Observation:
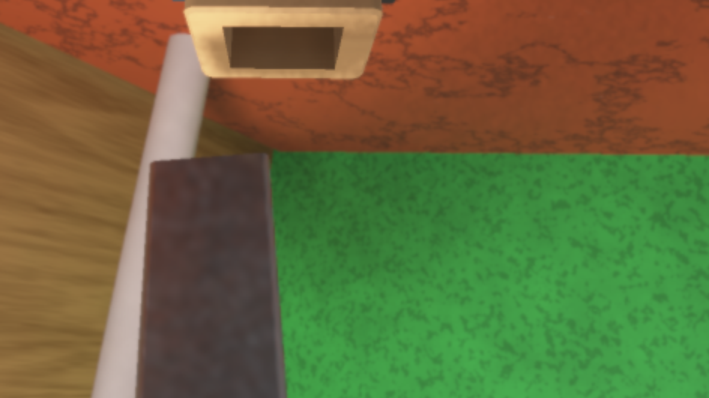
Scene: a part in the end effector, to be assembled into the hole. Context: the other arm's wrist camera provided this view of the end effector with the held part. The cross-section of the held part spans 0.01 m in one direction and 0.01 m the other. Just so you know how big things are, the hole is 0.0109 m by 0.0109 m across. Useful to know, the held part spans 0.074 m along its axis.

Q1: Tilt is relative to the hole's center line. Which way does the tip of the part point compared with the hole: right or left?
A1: Left
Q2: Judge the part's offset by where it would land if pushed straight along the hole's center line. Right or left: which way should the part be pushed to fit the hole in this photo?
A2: It should be pushed to the right.
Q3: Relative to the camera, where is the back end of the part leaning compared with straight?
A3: Toward the camera
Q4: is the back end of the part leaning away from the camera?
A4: no
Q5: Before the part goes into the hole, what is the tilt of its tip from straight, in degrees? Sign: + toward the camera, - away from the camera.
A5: -17°
